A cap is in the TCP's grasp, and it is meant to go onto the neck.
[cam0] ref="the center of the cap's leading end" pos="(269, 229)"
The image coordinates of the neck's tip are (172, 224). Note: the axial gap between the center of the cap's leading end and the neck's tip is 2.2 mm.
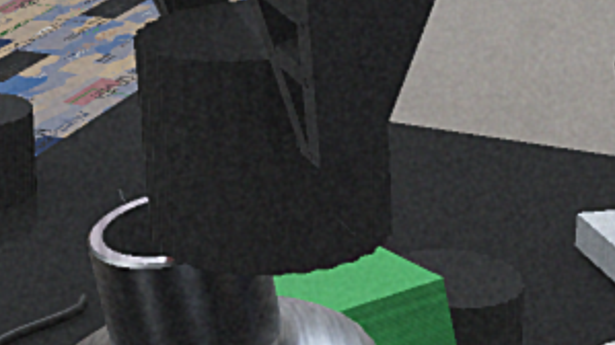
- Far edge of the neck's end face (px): (167, 191)
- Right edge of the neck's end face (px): (256, 209)
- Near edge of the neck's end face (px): (177, 260)
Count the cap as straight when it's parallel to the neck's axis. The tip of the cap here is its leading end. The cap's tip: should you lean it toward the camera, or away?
away
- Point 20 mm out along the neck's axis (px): (145, 102)
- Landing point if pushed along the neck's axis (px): (272, 243)
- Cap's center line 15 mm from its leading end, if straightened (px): (250, 132)
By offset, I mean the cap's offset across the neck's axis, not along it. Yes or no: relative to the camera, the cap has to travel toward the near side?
No
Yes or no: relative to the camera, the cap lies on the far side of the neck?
No
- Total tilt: 7°
